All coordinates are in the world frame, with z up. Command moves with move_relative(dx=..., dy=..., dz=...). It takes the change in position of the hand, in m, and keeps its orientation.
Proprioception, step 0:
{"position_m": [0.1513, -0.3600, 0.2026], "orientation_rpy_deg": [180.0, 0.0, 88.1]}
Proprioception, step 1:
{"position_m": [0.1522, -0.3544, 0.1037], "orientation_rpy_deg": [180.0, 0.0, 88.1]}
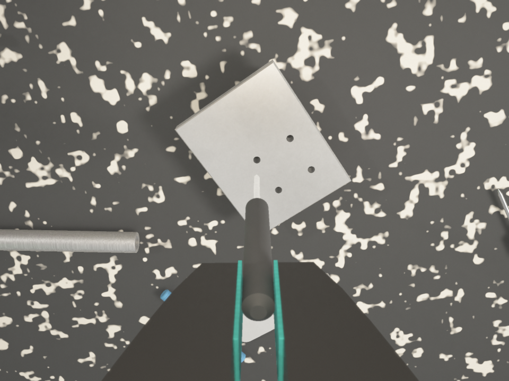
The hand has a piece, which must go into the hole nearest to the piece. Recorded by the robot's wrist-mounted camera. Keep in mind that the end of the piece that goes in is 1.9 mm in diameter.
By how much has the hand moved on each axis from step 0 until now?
[0.0009, 0.0056, -0.0989]

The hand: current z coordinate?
0.1037 m
